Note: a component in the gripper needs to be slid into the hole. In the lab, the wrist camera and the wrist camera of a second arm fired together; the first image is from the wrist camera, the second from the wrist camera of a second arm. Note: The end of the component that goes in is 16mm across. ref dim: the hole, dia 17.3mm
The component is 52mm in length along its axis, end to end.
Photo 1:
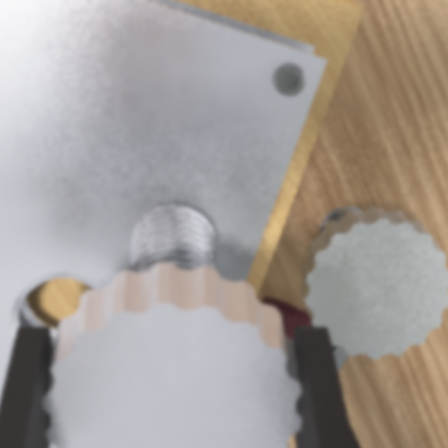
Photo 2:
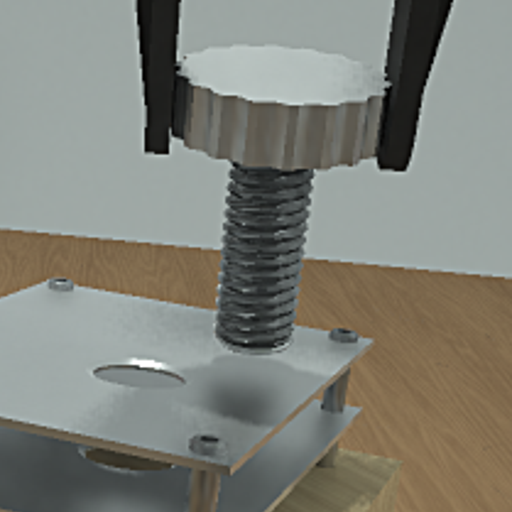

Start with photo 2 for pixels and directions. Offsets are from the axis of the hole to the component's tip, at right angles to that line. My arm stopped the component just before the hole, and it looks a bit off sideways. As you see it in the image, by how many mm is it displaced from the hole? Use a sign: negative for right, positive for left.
-20.5 mm

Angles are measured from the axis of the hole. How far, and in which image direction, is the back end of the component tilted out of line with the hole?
1.6° to the left

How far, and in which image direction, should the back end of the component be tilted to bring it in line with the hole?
1.6° to the right

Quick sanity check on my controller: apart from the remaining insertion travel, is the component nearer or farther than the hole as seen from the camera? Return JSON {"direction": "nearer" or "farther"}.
{"direction": "farther"}

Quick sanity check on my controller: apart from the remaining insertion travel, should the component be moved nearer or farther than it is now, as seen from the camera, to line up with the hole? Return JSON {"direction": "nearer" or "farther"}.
{"direction": "nearer"}

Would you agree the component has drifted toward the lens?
No

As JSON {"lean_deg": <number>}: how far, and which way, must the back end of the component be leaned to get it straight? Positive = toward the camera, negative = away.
{"lean_deg": -11.7}

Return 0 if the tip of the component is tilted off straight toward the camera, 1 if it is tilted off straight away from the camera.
1

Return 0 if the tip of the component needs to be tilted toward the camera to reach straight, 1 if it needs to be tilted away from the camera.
0
